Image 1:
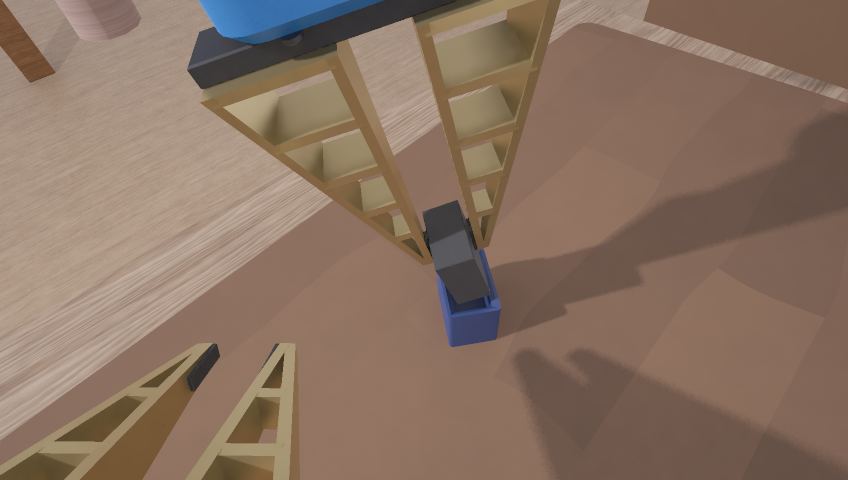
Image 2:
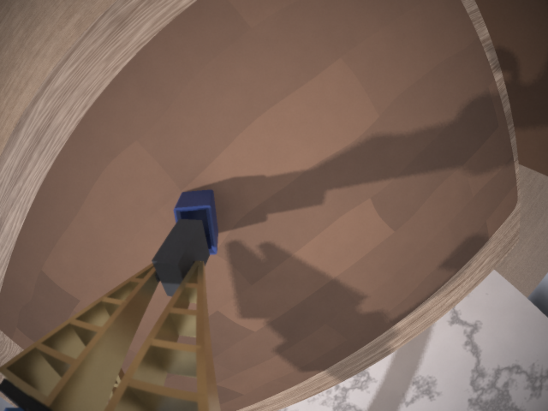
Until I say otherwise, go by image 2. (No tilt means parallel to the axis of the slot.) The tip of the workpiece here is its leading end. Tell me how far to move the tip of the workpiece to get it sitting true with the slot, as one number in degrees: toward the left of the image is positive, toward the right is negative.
11.4°

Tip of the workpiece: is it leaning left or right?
Right.

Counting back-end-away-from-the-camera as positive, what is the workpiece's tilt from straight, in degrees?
12.9 degrees

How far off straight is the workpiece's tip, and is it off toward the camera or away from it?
12.9°, toward the camera
